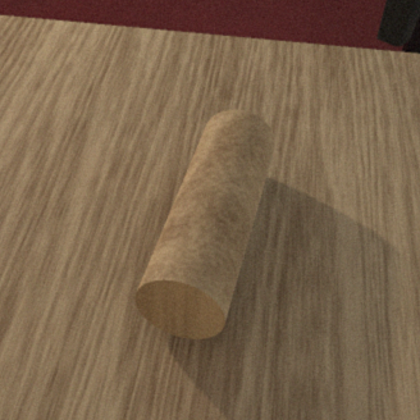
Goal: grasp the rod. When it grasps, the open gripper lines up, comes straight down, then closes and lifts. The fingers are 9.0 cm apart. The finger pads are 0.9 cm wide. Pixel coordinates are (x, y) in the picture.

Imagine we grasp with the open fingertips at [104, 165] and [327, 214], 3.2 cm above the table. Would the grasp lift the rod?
No
